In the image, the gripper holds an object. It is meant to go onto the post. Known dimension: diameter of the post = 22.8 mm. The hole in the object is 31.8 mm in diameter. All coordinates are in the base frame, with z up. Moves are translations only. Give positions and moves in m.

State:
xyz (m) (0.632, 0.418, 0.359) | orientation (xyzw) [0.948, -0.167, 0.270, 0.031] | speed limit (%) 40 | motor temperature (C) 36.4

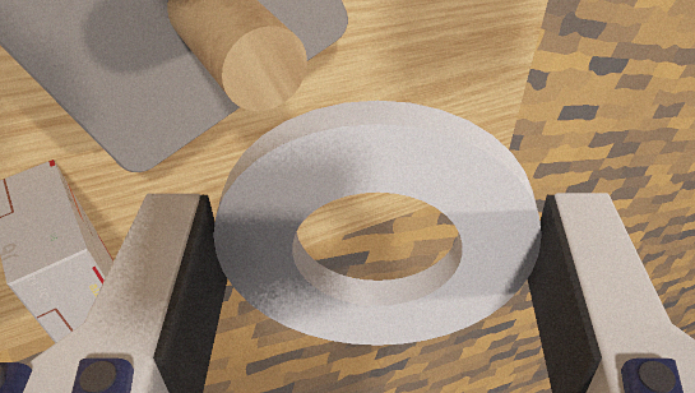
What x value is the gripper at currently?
0.632
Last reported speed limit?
40%
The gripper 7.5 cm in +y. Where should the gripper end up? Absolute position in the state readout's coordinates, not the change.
(0.632, 0.493, 0.359)
